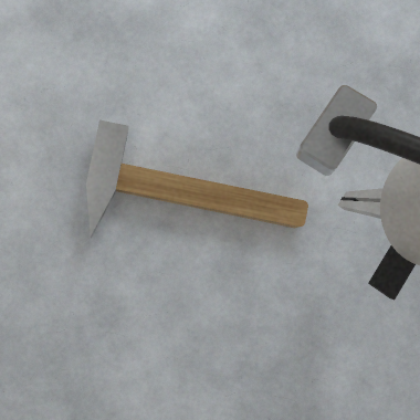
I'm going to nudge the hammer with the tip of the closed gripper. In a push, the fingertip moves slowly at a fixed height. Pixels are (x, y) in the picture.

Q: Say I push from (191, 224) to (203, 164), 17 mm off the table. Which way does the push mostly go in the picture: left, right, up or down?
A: up

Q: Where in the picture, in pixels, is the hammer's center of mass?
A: (115, 172)

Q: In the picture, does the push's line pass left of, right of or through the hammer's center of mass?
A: Right of it

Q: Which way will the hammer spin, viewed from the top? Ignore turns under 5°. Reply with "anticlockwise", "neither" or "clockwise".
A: anticlockwise
